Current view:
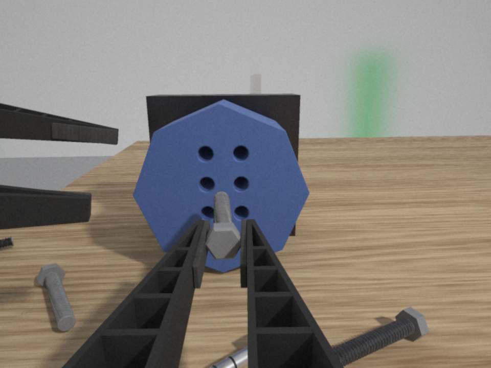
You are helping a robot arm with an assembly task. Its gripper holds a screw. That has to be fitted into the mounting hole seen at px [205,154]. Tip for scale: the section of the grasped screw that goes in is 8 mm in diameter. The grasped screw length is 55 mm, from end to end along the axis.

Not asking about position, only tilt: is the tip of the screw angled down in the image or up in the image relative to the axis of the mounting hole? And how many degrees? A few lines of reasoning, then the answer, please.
Tip at [221, 198]
50 mm back along its center line: [223, 238]
If it were straight, that would be at [215, 240]
The difference has a component of 1.5 px up in the image
At about 2.39 px/mm, that's 1.5 / 2.39 = 0.6 mm
Its back end leans asin(0.6 / 50) = 1° that way, so its tip points down in the image
So: 1° down
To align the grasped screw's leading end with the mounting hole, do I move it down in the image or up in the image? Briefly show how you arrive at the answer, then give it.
Tip at [221, 198], mounting hole at [205, 154]
Gap along the axis ≈ 16.5 mm
Pushed straight in, it lands at [222, 189]
Its miss has a component of 35.1 px down in the image
Scale that way ≈ 1.73 px/mm
Offset = 35.1 / 1.73 = 20.3 mm
So: Up
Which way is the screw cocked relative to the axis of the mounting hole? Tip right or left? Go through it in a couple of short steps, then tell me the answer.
Tip at [221, 198]
50 mm back along its center line: [223, 238]
If it were straight, that would be at [215, 240]
The difference has a component of 8.7 px right
At about 2.62 px/mm, that's 8.7 / 2.62 = 3.3 mm
Its back end leans asin(3.3 / 50) = 4° that way, so its tip points left
So: Left
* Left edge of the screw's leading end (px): [214, 198]
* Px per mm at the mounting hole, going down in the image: 1.8
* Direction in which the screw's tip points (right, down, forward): [-0.09, -0.27, 0.96]
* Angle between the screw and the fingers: 6°
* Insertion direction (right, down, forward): [-0.02, -0.28, 0.96]
